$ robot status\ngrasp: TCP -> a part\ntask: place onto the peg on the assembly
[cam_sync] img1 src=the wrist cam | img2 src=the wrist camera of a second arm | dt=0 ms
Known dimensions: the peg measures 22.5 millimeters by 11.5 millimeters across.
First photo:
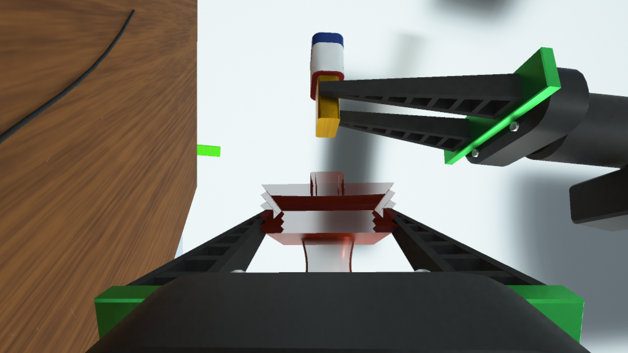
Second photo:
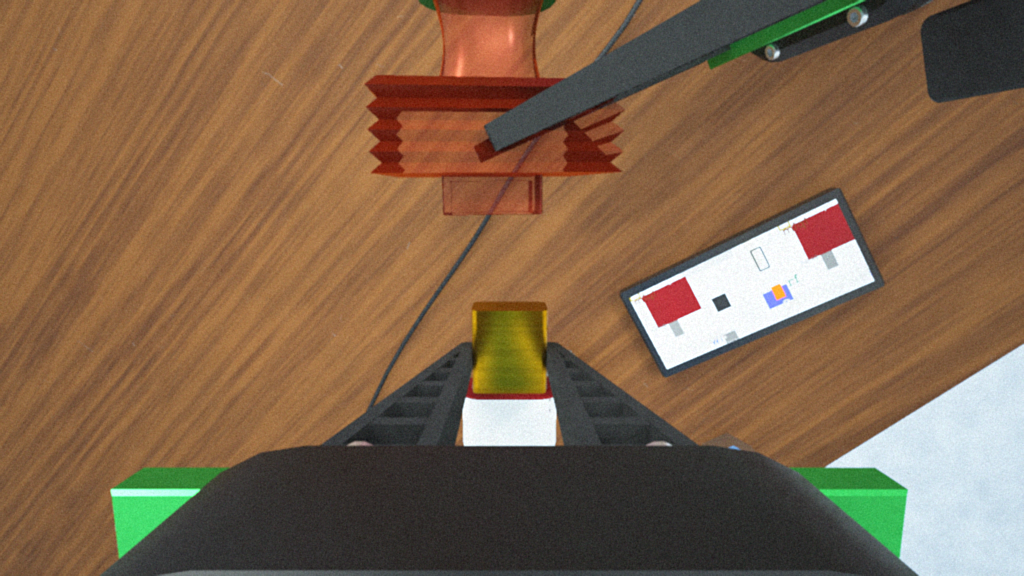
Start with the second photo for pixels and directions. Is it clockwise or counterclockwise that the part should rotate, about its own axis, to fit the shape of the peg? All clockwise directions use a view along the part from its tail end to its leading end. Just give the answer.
clockwise
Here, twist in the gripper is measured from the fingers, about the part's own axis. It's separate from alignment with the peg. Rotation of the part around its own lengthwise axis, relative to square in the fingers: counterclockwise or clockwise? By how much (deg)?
0°
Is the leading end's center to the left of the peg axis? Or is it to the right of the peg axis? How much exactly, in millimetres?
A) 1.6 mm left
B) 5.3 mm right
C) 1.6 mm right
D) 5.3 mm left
D
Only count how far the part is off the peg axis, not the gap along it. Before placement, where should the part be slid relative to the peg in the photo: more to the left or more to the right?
It should be slid more to the right.
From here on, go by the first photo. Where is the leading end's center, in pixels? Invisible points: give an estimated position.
[327, 179]
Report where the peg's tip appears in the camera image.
[327, 128]
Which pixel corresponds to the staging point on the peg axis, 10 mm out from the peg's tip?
[327, 145]
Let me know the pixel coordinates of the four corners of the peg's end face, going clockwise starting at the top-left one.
[318, 117], [340, 118], [334, 137], [315, 137]
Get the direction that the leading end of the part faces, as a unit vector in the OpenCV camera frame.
[0.00, -0.95, 0.31]
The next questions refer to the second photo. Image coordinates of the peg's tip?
[509, 306]
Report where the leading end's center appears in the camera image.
[491, 213]
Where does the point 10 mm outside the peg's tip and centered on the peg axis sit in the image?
[509, 273]
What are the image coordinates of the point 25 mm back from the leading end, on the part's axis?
[490, 123]
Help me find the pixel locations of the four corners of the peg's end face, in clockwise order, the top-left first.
[473, 301], [545, 301], [548, 310], [470, 310]
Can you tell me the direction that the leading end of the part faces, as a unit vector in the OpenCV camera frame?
[0.01, 0.98, 0.21]
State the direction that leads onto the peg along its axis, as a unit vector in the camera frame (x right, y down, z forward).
[0.00, 0.98, 0.21]
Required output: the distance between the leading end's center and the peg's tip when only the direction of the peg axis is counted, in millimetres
27.9
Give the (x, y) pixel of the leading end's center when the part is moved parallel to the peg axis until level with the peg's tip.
[492, 306]
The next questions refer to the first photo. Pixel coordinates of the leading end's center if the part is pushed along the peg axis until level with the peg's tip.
[326, 132]
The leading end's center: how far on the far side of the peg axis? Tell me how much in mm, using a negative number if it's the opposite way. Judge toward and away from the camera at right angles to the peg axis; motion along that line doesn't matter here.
5.3
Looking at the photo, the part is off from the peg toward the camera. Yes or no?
No
